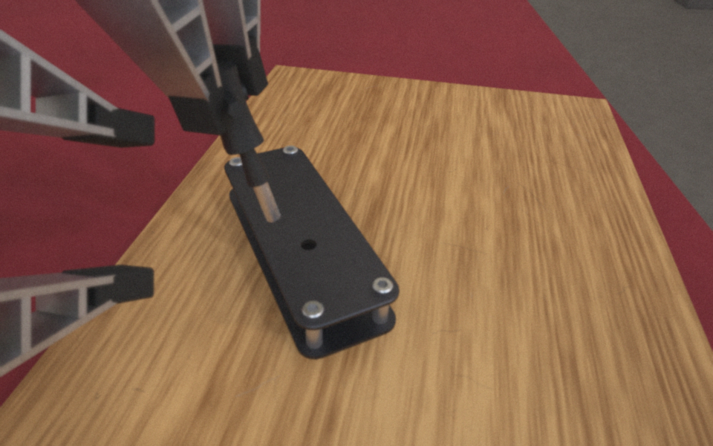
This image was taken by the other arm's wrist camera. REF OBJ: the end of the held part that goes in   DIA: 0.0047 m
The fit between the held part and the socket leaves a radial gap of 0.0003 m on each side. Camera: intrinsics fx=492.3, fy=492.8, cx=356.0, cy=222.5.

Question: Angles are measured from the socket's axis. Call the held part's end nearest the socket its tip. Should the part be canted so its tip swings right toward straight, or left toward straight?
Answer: Left
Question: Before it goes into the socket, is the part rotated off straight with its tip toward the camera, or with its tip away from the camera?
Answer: It's rotated with its tip toward the camera.
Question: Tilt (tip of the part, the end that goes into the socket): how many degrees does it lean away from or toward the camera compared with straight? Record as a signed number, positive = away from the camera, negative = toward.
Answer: -7°
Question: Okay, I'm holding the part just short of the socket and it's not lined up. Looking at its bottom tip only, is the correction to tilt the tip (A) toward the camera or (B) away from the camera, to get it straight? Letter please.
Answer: B
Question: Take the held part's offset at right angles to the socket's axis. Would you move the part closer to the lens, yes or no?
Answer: Yes
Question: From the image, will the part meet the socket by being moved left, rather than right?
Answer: No
